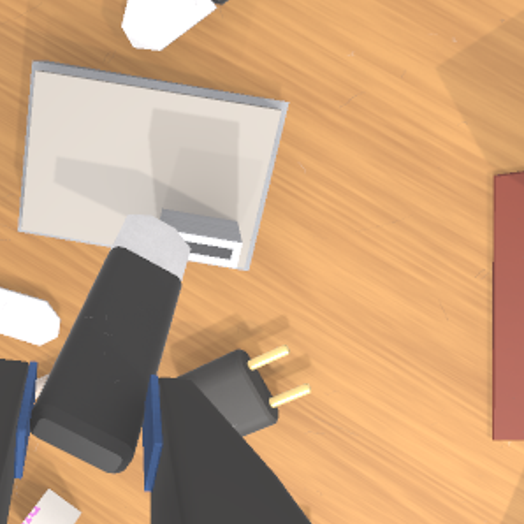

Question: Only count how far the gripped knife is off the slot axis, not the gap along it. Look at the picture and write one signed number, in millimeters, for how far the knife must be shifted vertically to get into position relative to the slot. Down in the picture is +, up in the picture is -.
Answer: +13.4 mm
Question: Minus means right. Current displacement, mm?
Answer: 11.7 mm
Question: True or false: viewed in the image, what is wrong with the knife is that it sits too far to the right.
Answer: False
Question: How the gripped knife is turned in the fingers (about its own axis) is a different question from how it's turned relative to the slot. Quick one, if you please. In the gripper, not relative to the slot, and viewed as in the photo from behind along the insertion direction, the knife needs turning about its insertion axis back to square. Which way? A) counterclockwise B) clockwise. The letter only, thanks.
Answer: A
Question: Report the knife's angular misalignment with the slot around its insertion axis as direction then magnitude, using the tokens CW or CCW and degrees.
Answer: CW 19
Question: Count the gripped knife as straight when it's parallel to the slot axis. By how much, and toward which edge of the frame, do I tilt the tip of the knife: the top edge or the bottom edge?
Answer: 12° toward the bottom edge
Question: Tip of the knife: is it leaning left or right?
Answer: Right.
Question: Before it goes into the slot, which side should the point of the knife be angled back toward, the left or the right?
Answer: It should be angled back toward the left.
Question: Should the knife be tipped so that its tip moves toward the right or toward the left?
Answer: Its tip should move toward the left.
